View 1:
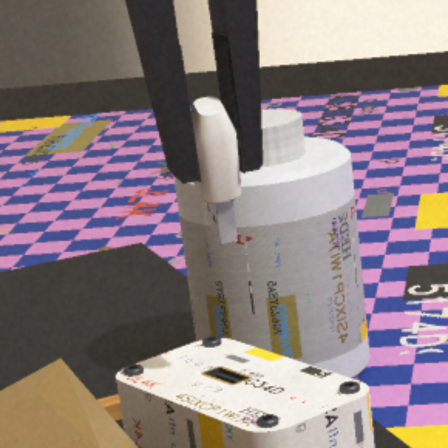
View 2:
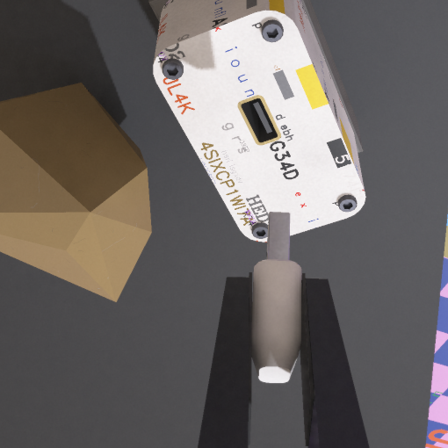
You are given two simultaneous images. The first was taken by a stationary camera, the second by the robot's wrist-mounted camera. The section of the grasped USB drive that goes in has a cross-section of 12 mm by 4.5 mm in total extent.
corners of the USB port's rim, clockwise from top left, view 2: (240, 104), (259, 97), (278, 136), (259, 143)
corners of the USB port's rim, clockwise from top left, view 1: (202, 373), (219, 367), (249, 377), (233, 384)
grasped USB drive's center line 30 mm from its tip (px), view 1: (210, 122)
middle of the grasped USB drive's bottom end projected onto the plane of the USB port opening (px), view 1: (240, 375)
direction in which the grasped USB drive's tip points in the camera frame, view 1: [0.06, 0.78, 0.62]
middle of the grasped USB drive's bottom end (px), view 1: (222, 231)
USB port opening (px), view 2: (259, 120)
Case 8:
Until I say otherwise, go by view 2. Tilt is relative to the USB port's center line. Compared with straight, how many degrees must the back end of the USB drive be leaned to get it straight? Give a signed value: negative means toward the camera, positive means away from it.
-17°
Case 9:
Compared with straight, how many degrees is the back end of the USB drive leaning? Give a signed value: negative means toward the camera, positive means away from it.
+17°
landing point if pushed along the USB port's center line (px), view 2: (272, 126)
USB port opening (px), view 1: (226, 375)
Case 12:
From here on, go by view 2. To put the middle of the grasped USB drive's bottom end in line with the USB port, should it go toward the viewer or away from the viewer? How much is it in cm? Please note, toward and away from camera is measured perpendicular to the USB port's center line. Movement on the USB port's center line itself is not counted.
toward, 0.20 cm
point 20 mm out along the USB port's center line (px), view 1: (216, 300)
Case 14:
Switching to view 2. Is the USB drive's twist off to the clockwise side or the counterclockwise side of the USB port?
clockwise
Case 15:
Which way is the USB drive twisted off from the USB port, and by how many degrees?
Clockwise, 24°
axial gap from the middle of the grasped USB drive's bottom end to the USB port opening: 3.79 cm
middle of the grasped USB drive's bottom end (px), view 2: (278, 226)
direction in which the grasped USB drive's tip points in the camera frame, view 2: [0.05, -0.85, 0.52]
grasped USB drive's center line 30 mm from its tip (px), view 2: (274, 354)
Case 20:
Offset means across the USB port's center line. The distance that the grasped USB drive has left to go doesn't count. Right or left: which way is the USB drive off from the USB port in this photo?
It's off to the right.
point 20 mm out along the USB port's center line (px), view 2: (261, 169)
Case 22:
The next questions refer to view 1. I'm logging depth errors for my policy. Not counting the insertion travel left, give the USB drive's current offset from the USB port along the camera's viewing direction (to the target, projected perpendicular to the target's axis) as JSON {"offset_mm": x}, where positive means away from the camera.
{"offset_mm": -1.1}
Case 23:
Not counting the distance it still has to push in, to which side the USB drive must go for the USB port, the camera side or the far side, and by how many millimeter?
To the far side, 1.1 mm.
